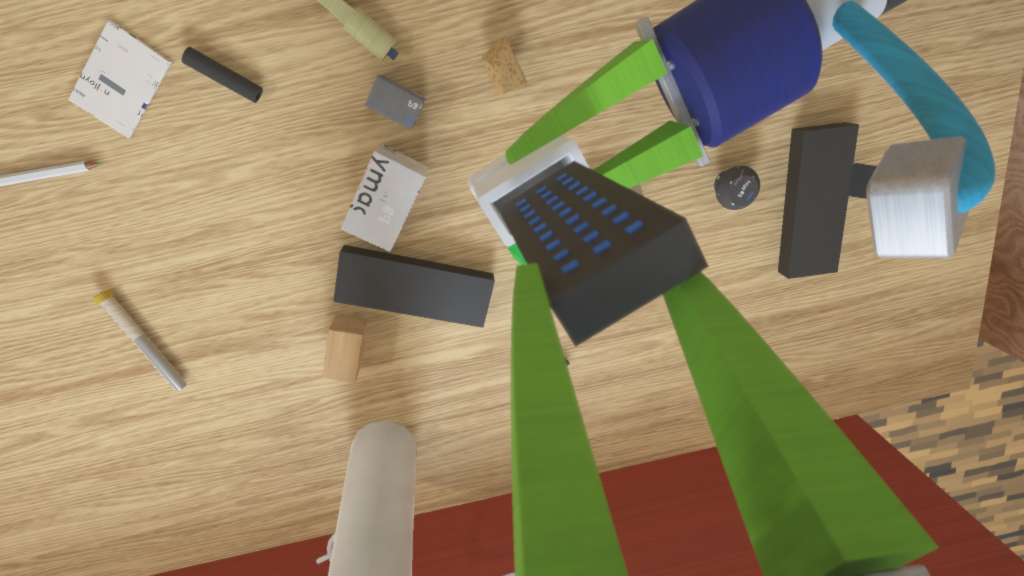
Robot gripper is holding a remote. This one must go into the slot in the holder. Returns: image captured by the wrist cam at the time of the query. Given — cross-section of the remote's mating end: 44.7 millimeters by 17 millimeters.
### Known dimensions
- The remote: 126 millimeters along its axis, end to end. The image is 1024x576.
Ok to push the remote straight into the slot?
Yes. It's lined up and straight, so guide it straight in.

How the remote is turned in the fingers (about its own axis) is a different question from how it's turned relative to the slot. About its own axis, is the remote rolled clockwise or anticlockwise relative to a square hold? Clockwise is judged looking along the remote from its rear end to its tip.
Anticlockwise

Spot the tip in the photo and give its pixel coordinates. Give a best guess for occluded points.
[543, 199]

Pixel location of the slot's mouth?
[539, 194]

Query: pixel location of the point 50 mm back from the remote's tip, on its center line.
[566, 222]

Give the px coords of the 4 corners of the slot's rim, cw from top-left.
[492, 203], [568, 154], [585, 185], [510, 232]

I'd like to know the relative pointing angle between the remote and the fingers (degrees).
27 degrees

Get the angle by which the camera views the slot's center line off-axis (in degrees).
15 degrees

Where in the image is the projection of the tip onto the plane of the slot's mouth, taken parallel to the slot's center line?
[539, 194]
